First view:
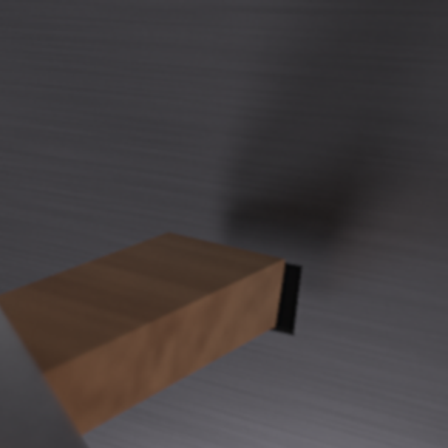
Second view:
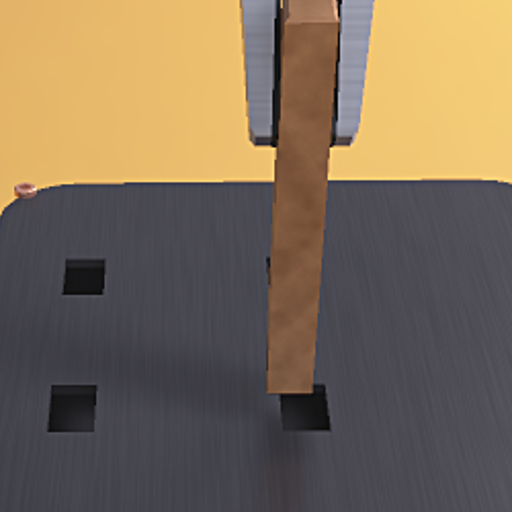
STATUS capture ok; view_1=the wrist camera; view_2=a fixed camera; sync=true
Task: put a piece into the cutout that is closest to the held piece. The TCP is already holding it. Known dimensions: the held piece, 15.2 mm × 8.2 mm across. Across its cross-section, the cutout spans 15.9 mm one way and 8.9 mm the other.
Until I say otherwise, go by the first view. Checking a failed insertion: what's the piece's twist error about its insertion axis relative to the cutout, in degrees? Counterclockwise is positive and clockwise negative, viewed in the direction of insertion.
-2°
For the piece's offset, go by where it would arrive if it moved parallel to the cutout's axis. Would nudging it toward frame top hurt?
Yes
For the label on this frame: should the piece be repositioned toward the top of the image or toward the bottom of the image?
Bottom
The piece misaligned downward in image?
No
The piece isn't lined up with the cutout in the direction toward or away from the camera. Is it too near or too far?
Too near
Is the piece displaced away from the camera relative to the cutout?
No
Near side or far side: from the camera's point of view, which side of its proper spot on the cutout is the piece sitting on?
Near side
